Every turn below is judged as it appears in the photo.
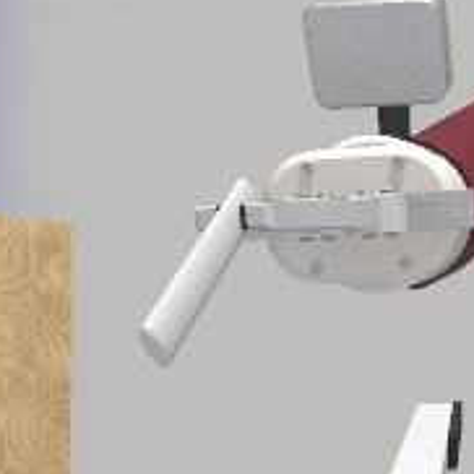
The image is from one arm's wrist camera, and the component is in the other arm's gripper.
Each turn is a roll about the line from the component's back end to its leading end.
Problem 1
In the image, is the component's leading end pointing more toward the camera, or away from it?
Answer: toward
